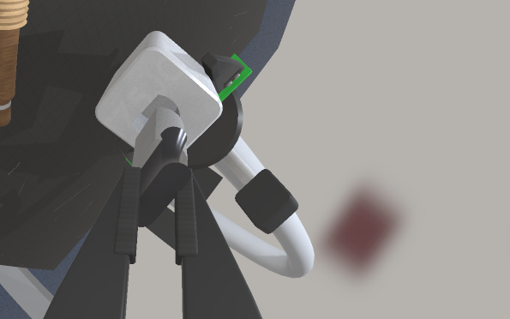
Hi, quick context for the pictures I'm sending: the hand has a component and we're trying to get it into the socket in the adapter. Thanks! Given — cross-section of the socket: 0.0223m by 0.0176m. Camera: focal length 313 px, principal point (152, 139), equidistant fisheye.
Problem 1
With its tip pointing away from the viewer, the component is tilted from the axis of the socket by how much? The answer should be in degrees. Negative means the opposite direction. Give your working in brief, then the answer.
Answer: If it were straight, the component would be seen about 25° from end-on
It's seen about 31° from end-on
Its back end leans 31 - 25 = 6° away from the viewer, so its tip points toward the viewer
So: -6

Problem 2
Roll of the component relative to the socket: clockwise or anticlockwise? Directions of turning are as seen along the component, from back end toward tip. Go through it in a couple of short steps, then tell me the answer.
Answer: Across its tip, its midline runs from (141, 120) to (174, 137)
Matched to the socket, that would run from (143, 117) to (172, 139)
So it's rolled about 10° anticlockwise
So: anticlockwise

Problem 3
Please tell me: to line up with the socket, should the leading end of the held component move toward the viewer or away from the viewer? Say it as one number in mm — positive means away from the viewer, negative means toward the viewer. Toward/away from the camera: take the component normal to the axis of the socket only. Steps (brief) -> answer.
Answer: Tip at (158, 128), socket at (155, 117)
Gap along the axis ≈ 10.2 mm
Pushed straight in, it lands at (158, 119)
Its miss has a component of 1.4 px away from the viewer
Scale that way ≈ 2.0 px/mm
Offset = 1.4 / 2.0 = 0.7 mm
So: -0.7

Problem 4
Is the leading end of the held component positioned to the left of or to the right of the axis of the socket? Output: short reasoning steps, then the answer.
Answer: Tip at (158, 128), socket at (155, 117)
Gap along the axis ≈ 10.2 mm
Pushed straight in, it lands at (158, 119)
Its miss has a component of 3.2 px to the right
Scale that way ≈ 2.18 px/mm
Offset = 3.2 / 2.18 = 1.5 mm
So: right

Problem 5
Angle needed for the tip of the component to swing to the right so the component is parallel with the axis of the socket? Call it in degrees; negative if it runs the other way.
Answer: 1

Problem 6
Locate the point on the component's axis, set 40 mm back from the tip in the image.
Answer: (157, 191)

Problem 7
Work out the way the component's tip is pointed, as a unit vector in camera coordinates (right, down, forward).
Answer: [0.03, -0.54, 0.84]

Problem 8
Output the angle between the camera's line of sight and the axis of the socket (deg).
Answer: 23 deg

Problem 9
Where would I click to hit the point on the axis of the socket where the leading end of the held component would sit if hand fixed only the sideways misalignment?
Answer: (155, 127)
